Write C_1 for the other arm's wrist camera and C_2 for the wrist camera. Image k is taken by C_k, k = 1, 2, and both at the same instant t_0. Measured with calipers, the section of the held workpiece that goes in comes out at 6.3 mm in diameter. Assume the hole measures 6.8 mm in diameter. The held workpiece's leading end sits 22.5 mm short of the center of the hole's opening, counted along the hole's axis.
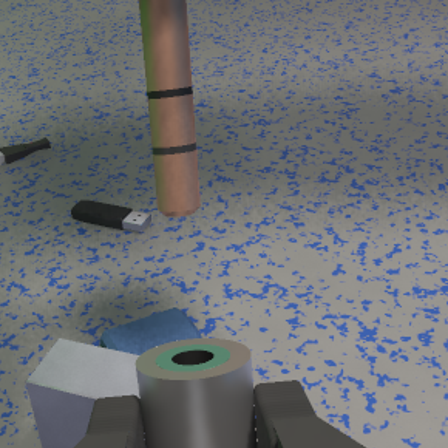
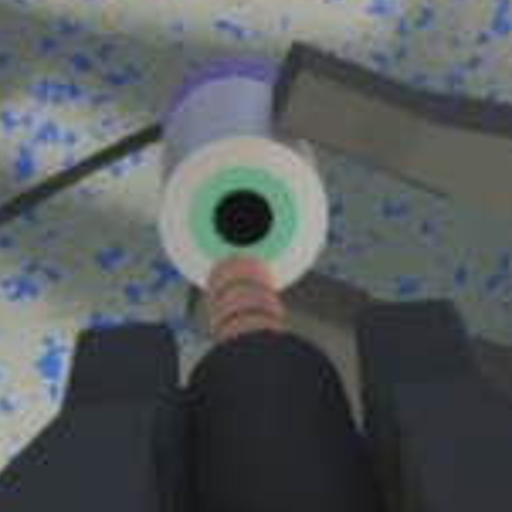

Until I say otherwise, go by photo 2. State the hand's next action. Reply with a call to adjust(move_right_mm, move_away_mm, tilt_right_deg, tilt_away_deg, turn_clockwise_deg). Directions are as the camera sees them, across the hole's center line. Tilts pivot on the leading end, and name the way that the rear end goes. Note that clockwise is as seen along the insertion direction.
adjust(1.1, 0.7, -2, 0, 0)
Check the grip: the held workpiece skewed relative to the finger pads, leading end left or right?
Left
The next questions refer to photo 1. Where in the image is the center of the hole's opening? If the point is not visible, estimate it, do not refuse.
(192, 357)
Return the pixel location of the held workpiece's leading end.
(179, 213)
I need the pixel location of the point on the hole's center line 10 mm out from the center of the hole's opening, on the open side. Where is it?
(186, 296)
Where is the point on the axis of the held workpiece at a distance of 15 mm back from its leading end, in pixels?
(171, 107)
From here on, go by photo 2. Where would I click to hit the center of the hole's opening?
(243, 218)
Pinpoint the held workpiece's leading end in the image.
(239, 281)
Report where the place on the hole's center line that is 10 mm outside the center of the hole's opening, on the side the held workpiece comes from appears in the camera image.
(246, 246)
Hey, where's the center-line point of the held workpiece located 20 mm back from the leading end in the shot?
(254, 358)
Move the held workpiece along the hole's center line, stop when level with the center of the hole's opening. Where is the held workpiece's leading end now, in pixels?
(232, 213)
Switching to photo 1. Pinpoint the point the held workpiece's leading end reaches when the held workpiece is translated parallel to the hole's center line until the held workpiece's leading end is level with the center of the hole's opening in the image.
(192, 354)
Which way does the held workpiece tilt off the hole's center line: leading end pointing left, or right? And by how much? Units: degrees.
1 degree left
